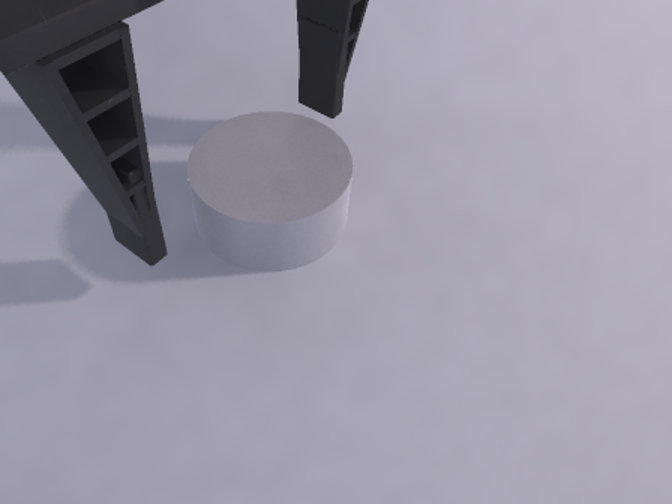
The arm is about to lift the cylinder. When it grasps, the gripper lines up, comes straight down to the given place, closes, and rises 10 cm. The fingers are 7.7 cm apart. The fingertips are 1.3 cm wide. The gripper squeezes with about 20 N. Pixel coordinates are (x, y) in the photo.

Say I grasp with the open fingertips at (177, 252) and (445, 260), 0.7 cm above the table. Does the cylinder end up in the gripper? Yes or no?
No
